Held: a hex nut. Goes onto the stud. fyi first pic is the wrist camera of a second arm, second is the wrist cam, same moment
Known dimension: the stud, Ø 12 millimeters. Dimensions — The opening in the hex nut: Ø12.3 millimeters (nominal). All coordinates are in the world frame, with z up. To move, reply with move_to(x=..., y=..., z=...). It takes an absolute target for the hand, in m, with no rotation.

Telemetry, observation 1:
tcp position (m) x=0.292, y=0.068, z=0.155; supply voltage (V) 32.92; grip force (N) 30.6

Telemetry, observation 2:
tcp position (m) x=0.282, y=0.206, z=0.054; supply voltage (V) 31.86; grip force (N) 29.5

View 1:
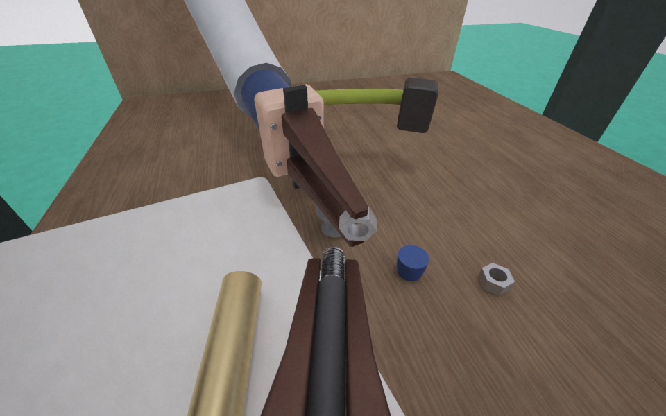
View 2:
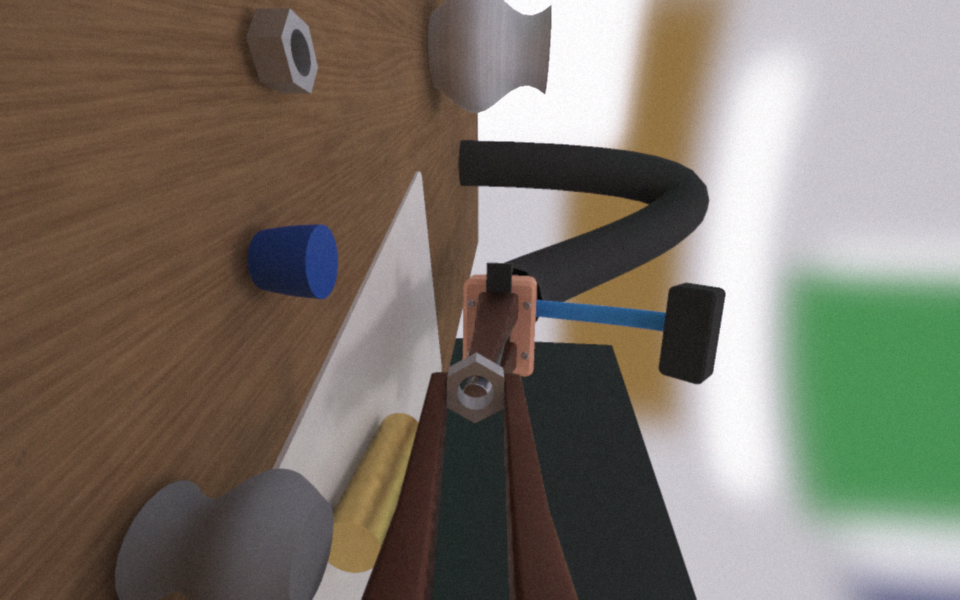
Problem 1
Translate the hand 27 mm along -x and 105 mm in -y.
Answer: move_to(x=0.255, y=0.101, z=0.054)
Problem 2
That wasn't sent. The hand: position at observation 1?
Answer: x=0.292, y=0.068, z=0.155
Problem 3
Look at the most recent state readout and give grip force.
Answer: 29.5 N
